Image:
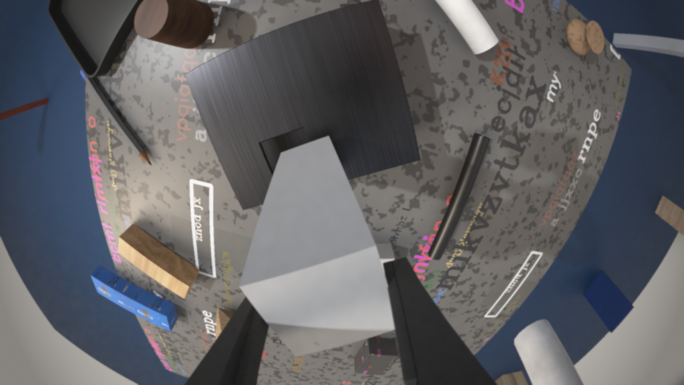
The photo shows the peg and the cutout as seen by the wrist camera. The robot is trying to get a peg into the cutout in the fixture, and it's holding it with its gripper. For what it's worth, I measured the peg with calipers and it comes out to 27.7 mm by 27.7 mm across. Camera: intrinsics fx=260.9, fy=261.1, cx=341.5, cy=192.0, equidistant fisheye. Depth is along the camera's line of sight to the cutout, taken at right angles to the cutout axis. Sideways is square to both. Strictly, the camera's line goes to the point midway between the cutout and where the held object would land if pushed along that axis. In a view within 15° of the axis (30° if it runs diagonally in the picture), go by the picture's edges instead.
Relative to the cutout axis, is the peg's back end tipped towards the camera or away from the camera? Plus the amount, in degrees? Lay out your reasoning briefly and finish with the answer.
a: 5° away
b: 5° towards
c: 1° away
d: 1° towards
Tip at (313, 166)
50 mm back along its center line: (316, 206)
If it were straight, that would be at (300, 211)
The difference has a component of 10.5 px towards the camera
At about 2.26 px/mm, that's 10.5 / 2.26 = 4.6 mm
Its back end leans asin(4.6 / 50) = 5° that way, so its tip points away from the camera
Answer: b
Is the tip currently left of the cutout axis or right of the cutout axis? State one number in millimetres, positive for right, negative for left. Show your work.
Tip at (313, 166), cutout at (289, 157)
Gap along the axis ≈ 13.8 mm
Pushed straight in, it lands at (315, 159)
Its miss has a component of 24.6 px right
Scale that way ≈ 1.63 px/mm
Offset = 24.6 / 1.63 = 15.1 mm
Answer: 15.1
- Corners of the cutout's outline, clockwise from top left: (259, 143), (303, 128), (319, 172), (276, 184)
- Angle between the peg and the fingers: 8°
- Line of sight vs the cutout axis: 21°
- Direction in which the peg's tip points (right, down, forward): [-0.13, -0.39, 0.91]
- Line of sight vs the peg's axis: 18°
